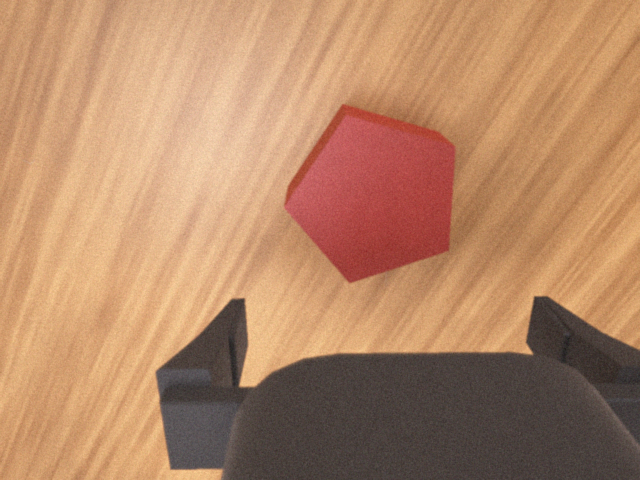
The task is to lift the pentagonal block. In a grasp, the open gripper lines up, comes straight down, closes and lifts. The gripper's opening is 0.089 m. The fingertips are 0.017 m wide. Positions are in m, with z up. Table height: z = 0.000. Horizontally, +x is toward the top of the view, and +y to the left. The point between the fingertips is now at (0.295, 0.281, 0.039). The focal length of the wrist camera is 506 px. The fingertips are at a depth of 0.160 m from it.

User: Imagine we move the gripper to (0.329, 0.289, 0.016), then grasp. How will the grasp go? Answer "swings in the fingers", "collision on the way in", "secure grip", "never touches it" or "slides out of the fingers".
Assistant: secure grip

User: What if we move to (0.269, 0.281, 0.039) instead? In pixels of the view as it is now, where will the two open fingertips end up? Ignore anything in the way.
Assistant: (251, 388) and (516, 386)

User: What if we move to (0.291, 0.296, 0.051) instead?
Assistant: (194, 355) and (495, 353)

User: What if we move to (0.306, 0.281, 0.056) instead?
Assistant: (236, 318) and (560, 316)

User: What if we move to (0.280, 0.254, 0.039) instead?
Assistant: (334, 359) and (607, 357)

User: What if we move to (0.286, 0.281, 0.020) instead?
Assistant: (255, 314) and (505, 312)
